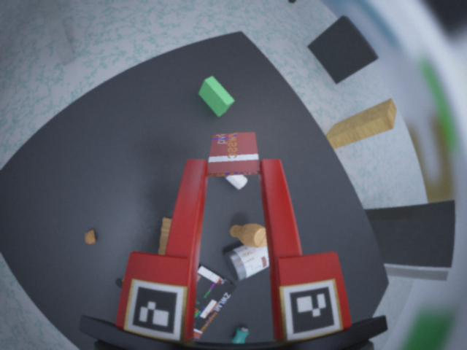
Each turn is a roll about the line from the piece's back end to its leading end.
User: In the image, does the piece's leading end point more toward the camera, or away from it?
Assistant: away
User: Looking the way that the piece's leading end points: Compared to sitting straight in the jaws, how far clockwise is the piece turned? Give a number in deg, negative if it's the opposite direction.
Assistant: -4.9
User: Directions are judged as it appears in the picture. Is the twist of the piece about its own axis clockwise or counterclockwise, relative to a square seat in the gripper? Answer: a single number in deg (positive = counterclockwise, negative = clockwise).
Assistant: 4.9
